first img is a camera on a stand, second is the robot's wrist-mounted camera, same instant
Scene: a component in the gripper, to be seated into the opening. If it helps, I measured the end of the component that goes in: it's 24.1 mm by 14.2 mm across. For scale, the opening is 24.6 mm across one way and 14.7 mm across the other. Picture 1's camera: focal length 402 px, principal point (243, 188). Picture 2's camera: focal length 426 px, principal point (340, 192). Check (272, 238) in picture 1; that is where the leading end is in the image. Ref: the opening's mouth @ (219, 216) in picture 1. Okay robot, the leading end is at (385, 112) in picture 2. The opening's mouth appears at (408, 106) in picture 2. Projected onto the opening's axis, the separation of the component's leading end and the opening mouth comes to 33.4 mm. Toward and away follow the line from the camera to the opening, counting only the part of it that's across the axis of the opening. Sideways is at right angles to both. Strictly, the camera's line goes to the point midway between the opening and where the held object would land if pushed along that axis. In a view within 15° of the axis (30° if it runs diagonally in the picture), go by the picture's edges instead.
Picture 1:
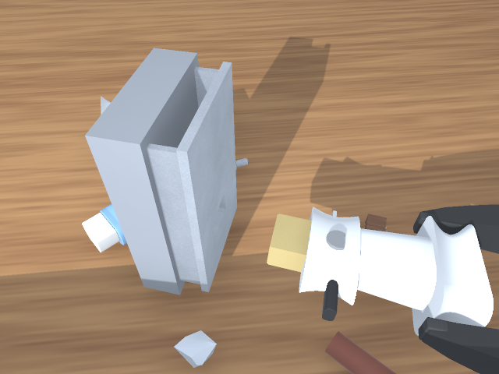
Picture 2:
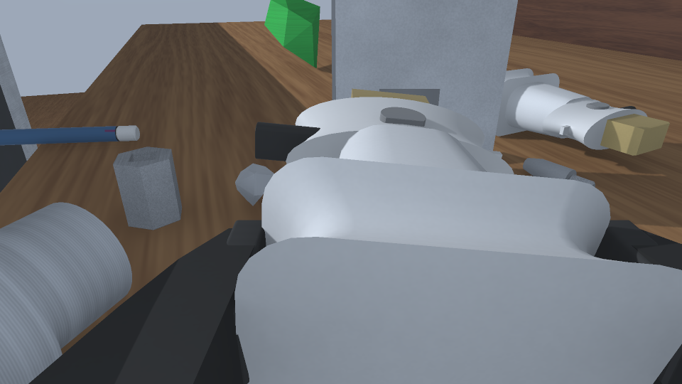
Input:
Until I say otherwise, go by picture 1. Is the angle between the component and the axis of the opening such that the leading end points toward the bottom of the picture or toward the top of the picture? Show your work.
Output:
Leading end at (272, 238)
50 mm back along its center line: (366, 259)
If it were straight, that would be at (368, 256)
The difference has a component of 3.6 px toward the bottom of the picture
At about 1.96 px/mm, that's 3.6 / 1.96 = 1.8 mm
Its back end leans asin(1.8 / 50) = 2° that way, so its leading end points toward the top of the picture
Answer: up
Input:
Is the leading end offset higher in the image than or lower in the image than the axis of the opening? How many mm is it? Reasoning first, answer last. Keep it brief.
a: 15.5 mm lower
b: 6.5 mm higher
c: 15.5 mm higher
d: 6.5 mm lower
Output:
Leading end at (272, 238), opening at (219, 216)
Gap along the axis ≈ 33.4 mm
Pushed straight in, it lands at (212, 226)
Its miss has a component of 11.5 px toward the bottom of the picture
Scale that way ≈ 1.78 px/mm
Offset = 11.5 / 1.78 = 6.5 mm
Answer: d
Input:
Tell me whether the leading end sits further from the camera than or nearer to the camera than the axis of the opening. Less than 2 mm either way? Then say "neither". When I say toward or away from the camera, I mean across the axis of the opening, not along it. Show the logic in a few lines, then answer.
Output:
Picture 1: leading end at (272, 238), opening at (219, 216)
Picture 2: leading end at (385, 112), opening at (408, 106)
Let g be the gap along the axis, d the offset away from picture 1's camera, and s the offset downward in picture 1
s ≈ 6.4 mm
In picture 1 it looks 29.7 mm out along the axis: 0.98 g + 0.21 d = 29.7
In picture 2 it looks -2.4 mm out along the axis: 0.29 g + 0.95 d + 0.08 s = -2.4
Solving: g = 33.1 mm, d = -13.2 mm
Answer: nearer
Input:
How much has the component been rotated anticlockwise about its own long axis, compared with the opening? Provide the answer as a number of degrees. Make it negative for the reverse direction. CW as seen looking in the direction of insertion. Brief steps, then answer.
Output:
Across its leading end, its midline runs from (268, 254) to (275, 222)
Matched to the opening, that would run from (267, 256) to (276, 221)
So it's rolled about 6° clockwise
Answer: -6
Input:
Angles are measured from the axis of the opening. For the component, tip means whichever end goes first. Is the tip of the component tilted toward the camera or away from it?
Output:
toward
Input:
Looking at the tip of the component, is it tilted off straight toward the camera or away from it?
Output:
Toward
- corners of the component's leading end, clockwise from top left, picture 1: (277, 214), (274, 230), (266, 262), (269, 246)
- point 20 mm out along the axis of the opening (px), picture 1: (253, 222)
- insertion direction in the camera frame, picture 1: [-0.97, -0.17, 0.17]
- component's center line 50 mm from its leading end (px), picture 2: (404, 183)
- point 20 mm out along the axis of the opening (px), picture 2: (416, 120)
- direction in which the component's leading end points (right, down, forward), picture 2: [0.00, -0.50, 0.87]
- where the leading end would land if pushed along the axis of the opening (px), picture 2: (377, 89)
